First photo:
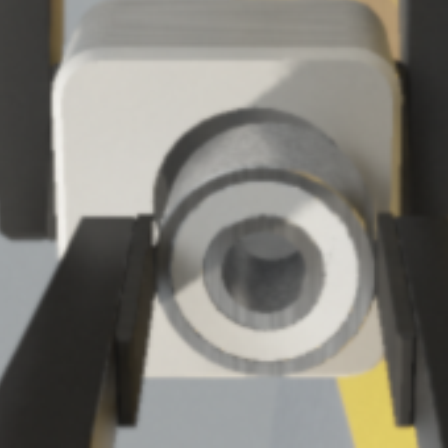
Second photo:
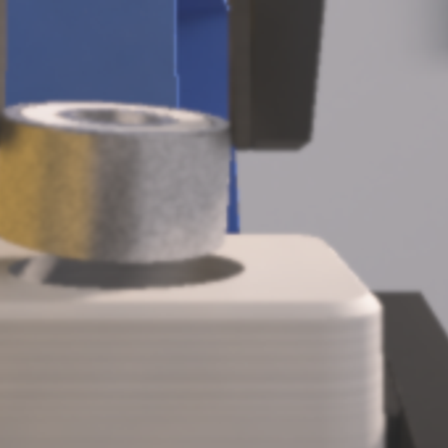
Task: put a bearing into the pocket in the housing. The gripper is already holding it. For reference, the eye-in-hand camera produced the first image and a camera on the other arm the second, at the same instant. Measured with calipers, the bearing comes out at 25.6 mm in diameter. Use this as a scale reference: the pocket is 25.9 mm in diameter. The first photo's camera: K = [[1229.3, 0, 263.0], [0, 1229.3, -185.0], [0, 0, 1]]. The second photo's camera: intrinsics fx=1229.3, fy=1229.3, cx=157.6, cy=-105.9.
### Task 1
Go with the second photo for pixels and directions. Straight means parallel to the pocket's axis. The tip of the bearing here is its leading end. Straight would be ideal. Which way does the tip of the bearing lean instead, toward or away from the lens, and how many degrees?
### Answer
Away from the lens, 5°

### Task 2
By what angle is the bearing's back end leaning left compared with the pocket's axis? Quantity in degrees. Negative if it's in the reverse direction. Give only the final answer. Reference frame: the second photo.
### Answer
-3

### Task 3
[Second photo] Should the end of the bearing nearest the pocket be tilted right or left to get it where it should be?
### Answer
right
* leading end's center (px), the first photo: (270, 222)
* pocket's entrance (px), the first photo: (254, 202)
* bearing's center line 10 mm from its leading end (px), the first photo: (265, 261)
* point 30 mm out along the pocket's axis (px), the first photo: (252, 353)
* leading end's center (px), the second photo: (109, 231)
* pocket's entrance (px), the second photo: (126, 266)
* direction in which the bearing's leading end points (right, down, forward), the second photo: [-0.06, 1.00, -0.05]
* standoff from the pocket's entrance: 3.6 mm
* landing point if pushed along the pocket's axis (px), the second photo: (109, 265)
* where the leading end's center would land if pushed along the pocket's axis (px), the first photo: (270, 207)

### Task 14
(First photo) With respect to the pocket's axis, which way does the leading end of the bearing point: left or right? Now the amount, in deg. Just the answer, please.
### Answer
right, 4 degrees

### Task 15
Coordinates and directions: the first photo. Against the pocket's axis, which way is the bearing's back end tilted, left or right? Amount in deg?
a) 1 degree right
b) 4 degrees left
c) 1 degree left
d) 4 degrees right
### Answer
b
